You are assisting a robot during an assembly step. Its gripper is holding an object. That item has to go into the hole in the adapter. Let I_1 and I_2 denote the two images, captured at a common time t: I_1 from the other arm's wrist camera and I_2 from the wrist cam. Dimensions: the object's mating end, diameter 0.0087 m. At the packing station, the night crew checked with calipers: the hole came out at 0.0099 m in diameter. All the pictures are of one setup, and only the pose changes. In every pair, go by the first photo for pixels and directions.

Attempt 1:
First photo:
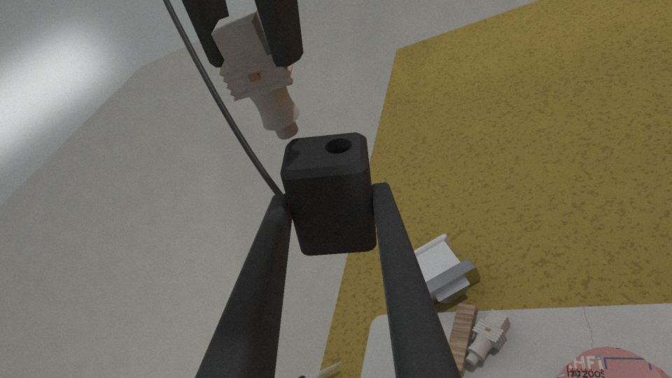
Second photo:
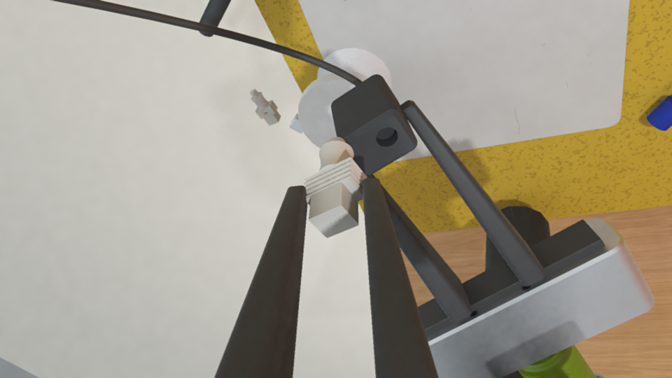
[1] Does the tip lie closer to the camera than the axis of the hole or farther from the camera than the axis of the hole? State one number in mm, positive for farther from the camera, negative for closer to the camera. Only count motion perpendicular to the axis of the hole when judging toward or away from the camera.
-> +14.4

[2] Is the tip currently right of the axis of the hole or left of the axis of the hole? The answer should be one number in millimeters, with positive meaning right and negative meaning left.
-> -17.7

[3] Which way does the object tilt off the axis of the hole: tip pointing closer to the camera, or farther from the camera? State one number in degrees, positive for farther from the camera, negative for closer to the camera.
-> +1

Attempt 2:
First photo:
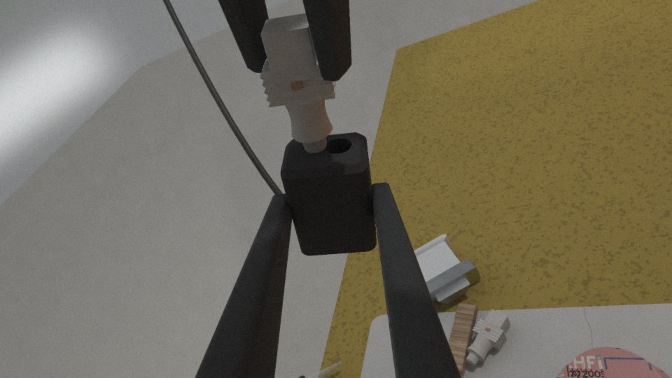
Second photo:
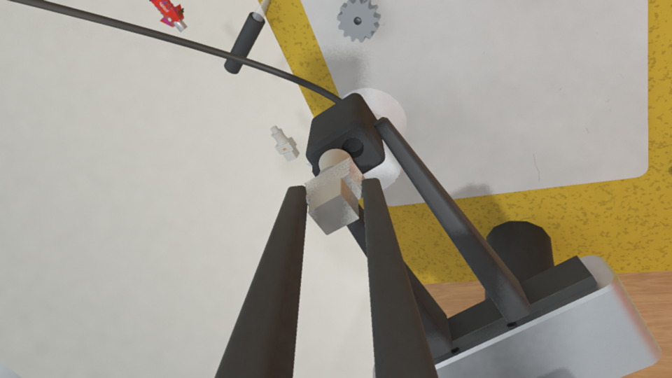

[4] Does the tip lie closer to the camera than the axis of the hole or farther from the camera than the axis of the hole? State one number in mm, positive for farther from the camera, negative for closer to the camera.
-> +1.8

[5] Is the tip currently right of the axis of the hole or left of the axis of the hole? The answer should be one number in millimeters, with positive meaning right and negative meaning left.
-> -8.3

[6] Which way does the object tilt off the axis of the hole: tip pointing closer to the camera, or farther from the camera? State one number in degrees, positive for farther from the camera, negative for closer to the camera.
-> +1
